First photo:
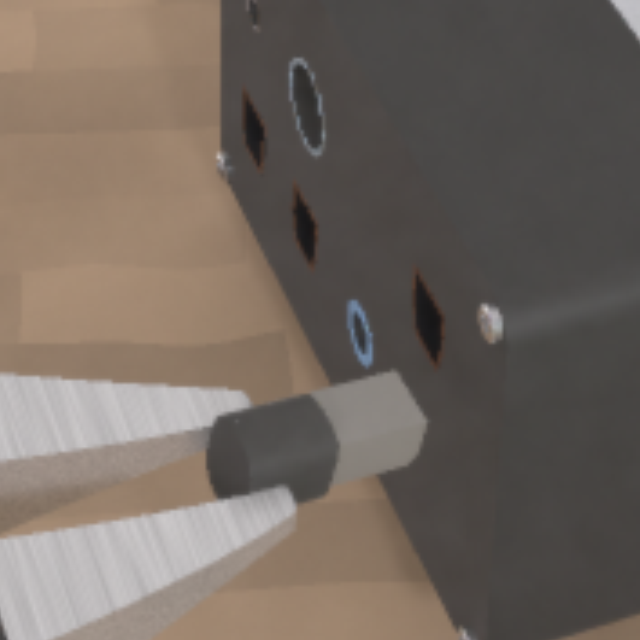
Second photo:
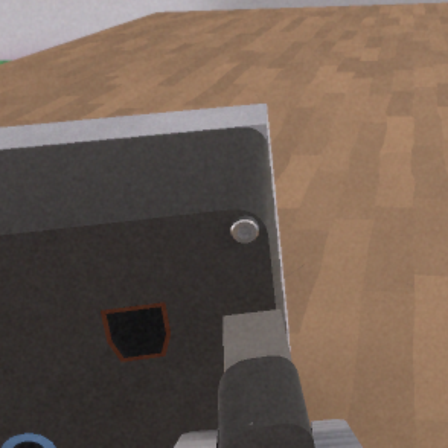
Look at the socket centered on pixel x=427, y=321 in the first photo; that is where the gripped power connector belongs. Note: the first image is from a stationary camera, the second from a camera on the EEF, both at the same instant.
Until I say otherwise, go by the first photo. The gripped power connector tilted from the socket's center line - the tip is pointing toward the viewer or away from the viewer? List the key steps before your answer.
If it were straight, the gripped power connector would be seen about 74° from end-on
It's seen about 63° from end-on
Its tail end leans 74 - 63 = 11° toward the viewer, so its tip points away from the viewer
So: Away
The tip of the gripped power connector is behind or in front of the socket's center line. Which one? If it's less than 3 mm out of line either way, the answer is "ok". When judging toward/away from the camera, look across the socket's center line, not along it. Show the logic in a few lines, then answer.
The first photo: tip at (404, 421), socket at (427, 321)
The second photo: tip at (252, 339), socket at (138, 333)
Let g be the gap along the axis, d the offset away from the first photo's camera, and s the offset downward in the first photo
s ≈ 16.5 mm
In the first photo it looks 8.2 mm out along the axis: 0.96 g + 0.29 d = 8.2
In the second photo it looks -3.0 mm out along the axis: 0.68 g + 0.69 d + 0.24 s = -3.0
Solving: g = 16.5 mm, d = -26.3 mm
So: In front
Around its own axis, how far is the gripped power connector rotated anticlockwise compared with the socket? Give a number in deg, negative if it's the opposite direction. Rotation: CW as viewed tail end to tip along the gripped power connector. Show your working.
Across its tip, its midline runs from (389, 395) to (421, 447)
Matched to the socket, that would run from (388, 398) to (421, 445)
So it's rolled about 5° clockwise
So: -5
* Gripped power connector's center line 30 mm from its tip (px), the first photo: (254, 461)
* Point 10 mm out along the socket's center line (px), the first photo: (378, 334)
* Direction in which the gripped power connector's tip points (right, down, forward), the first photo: [0.84, -0.11, 0.53]
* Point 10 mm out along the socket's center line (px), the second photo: (128, 364)
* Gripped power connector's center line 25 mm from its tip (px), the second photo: (262, 426)
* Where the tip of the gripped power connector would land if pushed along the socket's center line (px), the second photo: (254, 289)
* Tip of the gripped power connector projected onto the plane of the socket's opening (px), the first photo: (491, 397)
